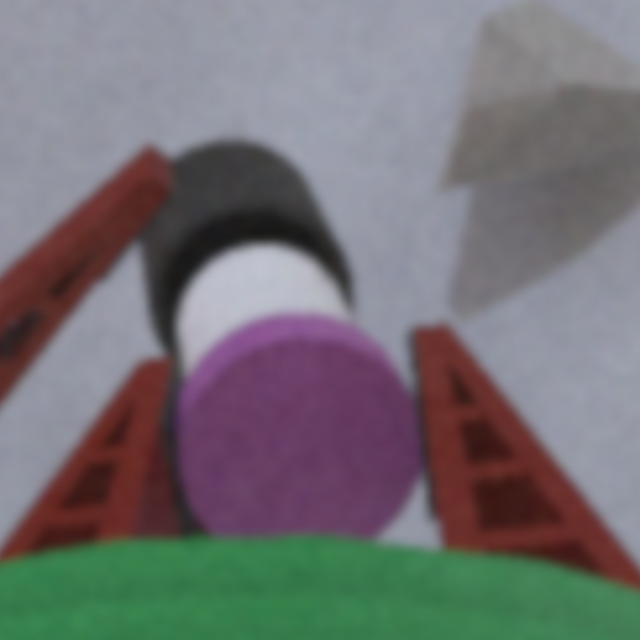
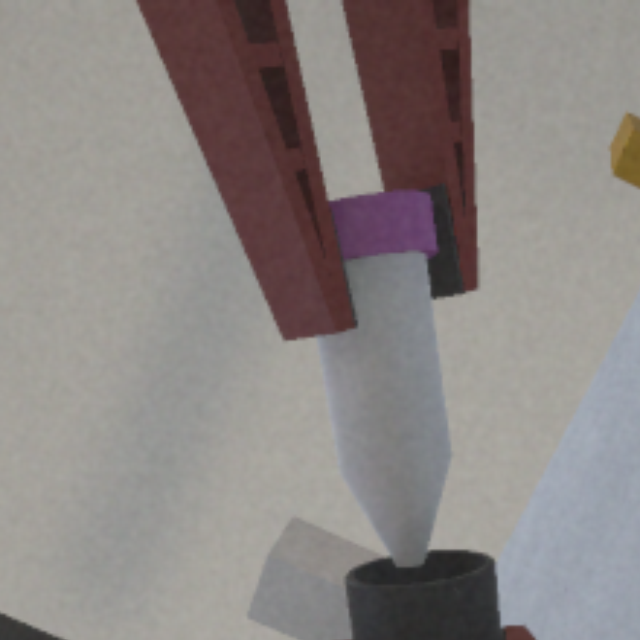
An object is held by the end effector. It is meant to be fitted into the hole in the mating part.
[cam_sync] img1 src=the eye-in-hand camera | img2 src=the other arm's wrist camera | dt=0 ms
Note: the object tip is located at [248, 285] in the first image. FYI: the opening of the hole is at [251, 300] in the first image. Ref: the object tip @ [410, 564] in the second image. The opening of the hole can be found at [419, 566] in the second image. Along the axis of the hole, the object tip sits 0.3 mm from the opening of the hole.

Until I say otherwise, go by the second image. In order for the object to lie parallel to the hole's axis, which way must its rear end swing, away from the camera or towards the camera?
towards

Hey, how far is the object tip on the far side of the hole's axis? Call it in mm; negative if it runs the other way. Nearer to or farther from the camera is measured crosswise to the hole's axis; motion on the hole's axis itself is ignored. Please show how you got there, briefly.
The second image: tip at [410, 564], hole at [419, 566]
The first image: tip at [248, 285], hole at [251, 300]
Let g be the gap along the axis, d the offset away from the second image's camera, and s the offset to the right in the second image
s ≈ -1.3 mm
In the second image it looks 0.6 mm out along the axis: 0.97 g + 0.22 d = 0.6
In the first image it looks 0.2 mm across the axis (right is positive): 0.77 d + 0.64 s = 0.2
Solving: g = 0.3 mm, d = 1.3 mm
So: 1.3

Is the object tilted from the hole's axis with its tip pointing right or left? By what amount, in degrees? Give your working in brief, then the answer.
Tip at [410, 564]
50 mm back along its center line: [360, 228]
If it were straight, that would be at [372, 224]
The difference has a component of 13.3 px left
At about 6.92 px/mm, that's 13.3 / 6.92 = 1.9 mm
Its rear end leans asin(1.9 / 50) = 2° that way, so its tip points right
So: right, 2°

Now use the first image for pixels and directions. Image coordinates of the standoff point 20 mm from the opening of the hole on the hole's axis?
[271, 362]

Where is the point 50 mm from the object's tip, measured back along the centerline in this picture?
[299, 444]

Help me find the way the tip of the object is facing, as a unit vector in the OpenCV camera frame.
[-0.09, -0.35, 0.93]

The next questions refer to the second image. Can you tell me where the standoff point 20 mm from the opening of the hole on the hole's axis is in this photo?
[405, 439]

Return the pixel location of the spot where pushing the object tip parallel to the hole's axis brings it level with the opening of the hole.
[410, 566]

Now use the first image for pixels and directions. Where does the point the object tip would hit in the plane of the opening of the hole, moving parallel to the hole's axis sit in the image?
[248, 285]
